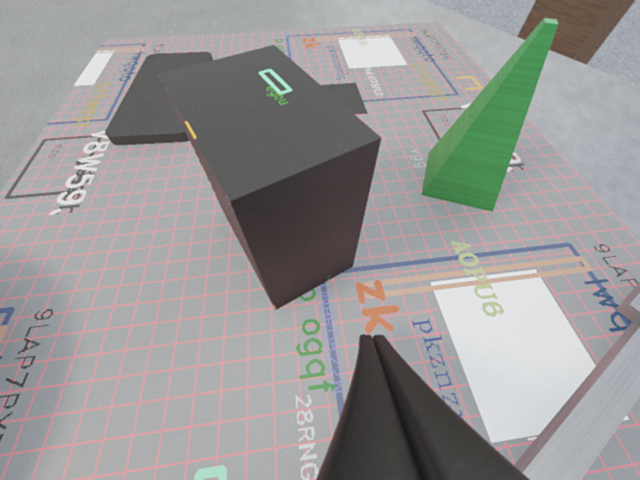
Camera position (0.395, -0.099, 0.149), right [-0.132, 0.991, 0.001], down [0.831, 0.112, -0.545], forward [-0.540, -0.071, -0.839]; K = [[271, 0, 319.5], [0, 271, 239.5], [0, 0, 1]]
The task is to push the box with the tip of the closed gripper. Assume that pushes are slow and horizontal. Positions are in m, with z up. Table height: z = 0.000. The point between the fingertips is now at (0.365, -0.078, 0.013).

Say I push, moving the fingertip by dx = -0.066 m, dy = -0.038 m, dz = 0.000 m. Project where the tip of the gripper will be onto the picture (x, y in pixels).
(312, 227)

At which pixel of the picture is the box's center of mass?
(274, 189)

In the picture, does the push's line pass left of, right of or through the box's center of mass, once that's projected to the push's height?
Right of it

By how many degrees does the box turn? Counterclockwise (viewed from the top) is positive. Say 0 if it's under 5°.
18

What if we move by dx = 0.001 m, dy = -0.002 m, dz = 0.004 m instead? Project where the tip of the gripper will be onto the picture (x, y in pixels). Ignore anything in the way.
(367, 348)

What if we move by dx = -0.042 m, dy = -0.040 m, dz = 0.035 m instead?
(299, 224)
